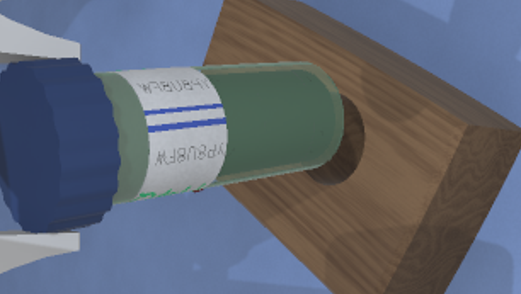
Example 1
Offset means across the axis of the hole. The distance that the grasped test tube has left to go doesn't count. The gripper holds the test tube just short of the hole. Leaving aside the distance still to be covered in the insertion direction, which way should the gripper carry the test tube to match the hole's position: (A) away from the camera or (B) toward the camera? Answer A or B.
A
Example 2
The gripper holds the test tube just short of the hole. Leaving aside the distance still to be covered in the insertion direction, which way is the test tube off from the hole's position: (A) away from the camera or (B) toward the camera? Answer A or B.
B
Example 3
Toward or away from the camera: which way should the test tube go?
Away from the camera
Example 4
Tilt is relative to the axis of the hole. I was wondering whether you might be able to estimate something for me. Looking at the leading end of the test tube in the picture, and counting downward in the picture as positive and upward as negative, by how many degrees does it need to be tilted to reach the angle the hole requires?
+8°
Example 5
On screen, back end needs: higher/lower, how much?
Higher, 8°
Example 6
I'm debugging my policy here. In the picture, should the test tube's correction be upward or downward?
Downward
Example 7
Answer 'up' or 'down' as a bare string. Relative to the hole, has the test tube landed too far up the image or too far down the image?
up
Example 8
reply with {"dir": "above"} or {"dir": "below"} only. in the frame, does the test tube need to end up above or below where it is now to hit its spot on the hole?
{"dir": "below"}
